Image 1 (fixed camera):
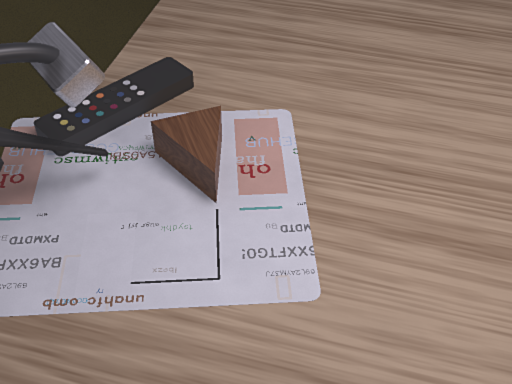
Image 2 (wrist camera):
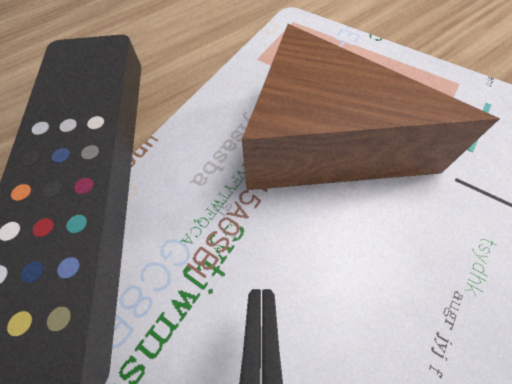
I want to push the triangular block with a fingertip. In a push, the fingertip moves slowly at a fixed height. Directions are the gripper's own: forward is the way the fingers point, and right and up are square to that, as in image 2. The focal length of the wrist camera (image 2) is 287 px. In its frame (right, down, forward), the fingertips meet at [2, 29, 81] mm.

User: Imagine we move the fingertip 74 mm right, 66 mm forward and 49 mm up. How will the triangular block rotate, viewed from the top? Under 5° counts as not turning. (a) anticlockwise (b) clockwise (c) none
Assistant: a

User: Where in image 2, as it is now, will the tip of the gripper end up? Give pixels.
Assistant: [442, 85]
